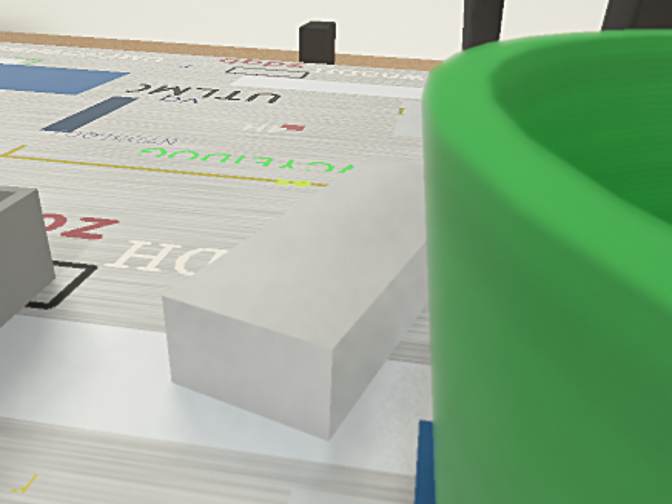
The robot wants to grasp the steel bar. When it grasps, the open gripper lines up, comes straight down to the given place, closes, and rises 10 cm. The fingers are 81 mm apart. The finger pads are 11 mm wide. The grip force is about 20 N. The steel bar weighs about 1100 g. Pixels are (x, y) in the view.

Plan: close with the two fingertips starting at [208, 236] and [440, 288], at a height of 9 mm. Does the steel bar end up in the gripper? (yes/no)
yes
